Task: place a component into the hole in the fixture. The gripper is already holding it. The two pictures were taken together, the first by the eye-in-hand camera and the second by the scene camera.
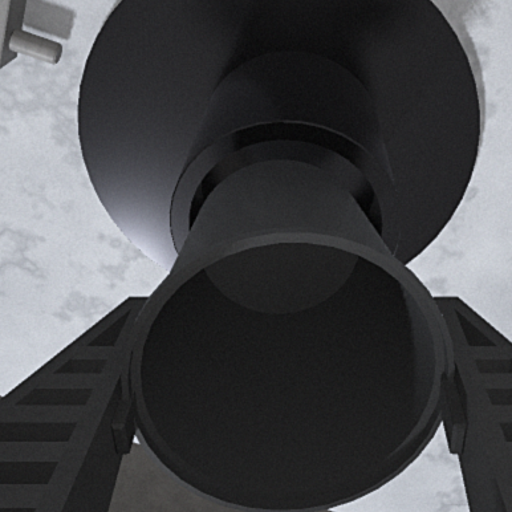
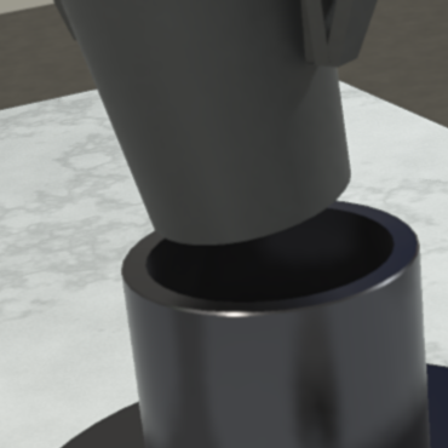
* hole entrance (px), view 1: (285, 228)
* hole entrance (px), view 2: (269, 250)
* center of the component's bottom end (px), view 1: (280, 240)
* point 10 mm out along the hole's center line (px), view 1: (284, 250)
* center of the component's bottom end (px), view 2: (250, 194)
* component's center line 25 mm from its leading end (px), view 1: (284, 293)
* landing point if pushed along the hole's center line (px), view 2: (256, 260)
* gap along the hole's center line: 13.8 mm
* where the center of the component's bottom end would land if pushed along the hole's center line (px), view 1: (282, 210)
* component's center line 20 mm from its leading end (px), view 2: (224, 98)
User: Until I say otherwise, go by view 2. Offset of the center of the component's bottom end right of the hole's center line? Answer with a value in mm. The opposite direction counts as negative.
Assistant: -2.6
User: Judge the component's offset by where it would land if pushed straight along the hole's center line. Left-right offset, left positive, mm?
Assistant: 2.6 mm
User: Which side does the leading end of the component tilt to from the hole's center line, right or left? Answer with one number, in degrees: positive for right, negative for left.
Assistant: 8.5
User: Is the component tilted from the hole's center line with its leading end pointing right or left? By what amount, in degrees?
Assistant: 8.5° right
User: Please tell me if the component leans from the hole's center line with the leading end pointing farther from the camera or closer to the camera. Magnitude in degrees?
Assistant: 4.0° farther
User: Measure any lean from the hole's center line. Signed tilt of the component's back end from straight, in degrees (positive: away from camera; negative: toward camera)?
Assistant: -4.0°
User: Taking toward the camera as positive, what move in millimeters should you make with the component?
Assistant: -4.6 mm
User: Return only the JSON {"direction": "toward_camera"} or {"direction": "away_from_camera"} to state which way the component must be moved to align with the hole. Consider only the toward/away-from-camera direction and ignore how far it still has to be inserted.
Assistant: {"direction": "away_from_camera"}
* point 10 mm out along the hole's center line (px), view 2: (264, 203)
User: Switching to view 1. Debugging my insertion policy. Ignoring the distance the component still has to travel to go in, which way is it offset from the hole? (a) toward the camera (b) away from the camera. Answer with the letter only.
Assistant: a
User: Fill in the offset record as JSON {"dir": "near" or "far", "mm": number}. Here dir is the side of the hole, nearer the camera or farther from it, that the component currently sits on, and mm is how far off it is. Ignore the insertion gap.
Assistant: {"dir": "near", "mm": 5.1}
